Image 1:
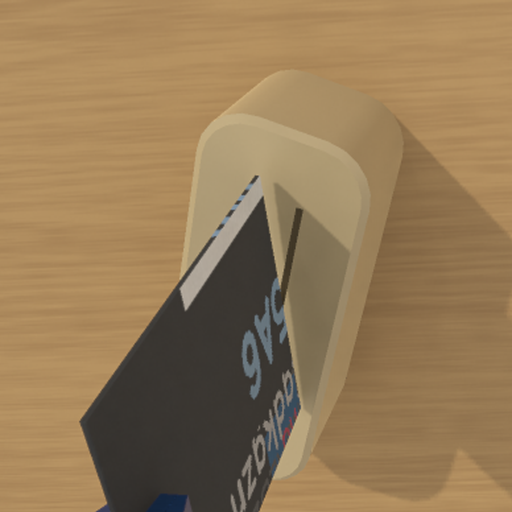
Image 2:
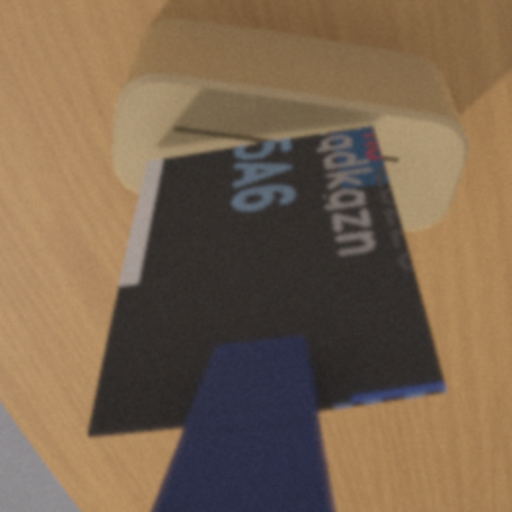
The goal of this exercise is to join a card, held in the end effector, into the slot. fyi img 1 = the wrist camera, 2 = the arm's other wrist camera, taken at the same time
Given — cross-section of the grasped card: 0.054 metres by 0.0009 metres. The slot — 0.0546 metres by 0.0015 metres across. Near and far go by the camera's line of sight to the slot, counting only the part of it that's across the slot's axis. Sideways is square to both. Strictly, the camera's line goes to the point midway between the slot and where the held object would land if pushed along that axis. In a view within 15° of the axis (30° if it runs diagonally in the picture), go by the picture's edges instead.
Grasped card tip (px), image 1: [280, 300]
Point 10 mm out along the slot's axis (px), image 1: [262, 344]
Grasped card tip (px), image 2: [259, 144]
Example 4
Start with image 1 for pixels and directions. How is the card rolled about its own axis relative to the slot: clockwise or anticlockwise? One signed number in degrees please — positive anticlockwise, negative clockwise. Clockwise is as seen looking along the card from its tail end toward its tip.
19
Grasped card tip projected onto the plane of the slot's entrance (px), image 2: [259, 139]
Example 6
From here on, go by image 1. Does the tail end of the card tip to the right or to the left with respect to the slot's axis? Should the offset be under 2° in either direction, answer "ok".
Right
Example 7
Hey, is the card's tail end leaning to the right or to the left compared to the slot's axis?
Right
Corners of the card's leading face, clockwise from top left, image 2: [153, 159], [367, 125], [367, 129], [154, 162]
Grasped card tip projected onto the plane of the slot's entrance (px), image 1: [282, 296]
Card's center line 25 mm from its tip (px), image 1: [248, 360]
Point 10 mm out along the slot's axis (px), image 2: [288, 166]
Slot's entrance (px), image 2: [287, 144]
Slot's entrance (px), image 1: [276, 322]
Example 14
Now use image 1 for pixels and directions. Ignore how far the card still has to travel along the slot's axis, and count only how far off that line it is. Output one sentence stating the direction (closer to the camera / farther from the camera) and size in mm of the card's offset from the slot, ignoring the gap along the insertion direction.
The card is 6.5 mm closer to the camera.
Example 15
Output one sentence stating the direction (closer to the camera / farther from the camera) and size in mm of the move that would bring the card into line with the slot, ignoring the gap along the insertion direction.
Move it 6.5 mm farther from the camera.
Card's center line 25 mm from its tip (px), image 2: [260, 199]
